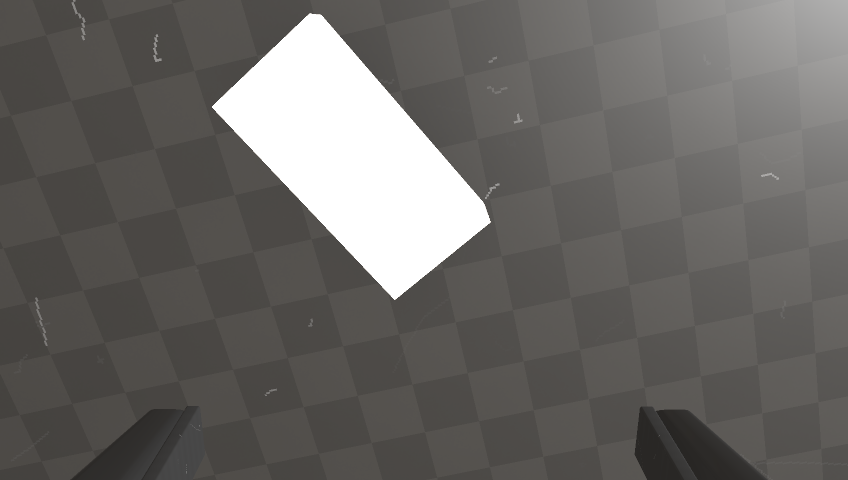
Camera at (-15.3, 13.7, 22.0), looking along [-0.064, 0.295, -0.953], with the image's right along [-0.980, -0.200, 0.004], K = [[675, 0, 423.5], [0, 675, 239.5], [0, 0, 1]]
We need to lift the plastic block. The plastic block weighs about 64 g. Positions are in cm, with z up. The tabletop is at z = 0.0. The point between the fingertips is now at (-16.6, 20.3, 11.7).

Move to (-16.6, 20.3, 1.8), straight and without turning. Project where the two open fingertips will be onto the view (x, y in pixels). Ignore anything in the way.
(299, 250) and (541, 251)

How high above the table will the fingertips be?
1.8 cm

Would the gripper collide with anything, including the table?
No

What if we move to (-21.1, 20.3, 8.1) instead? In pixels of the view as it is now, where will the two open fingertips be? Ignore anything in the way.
(445, 372) and (773, 373)
